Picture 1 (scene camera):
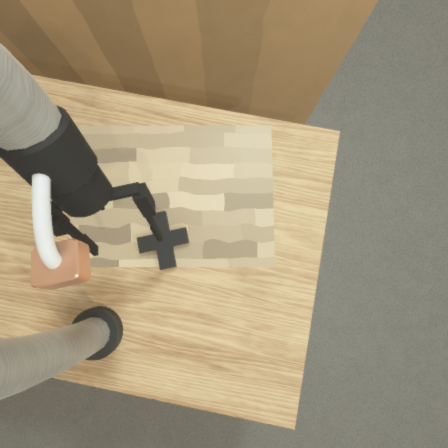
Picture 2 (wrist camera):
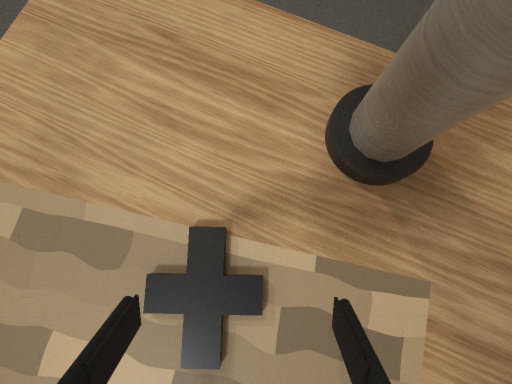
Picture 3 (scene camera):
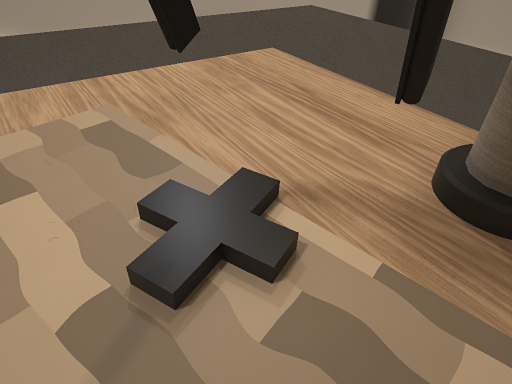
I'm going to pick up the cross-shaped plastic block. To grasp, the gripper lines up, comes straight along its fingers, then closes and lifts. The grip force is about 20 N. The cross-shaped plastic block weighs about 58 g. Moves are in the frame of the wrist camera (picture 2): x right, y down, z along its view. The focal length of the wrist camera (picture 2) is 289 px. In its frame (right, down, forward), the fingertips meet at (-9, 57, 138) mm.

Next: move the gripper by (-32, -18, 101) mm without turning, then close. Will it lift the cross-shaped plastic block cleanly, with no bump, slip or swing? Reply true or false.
true

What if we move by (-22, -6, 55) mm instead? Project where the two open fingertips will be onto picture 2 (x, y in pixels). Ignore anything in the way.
(140, 267) and (277, 269)

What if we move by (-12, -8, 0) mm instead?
(114, 292) and (307, 295)

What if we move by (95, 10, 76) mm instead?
(309, 281) and (433, 283)

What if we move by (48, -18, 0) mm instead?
(240, 272) and (433, 274)

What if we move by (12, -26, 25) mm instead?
(178, 245) and (341, 247)

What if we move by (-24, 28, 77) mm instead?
(149, 305) and (272, 307)
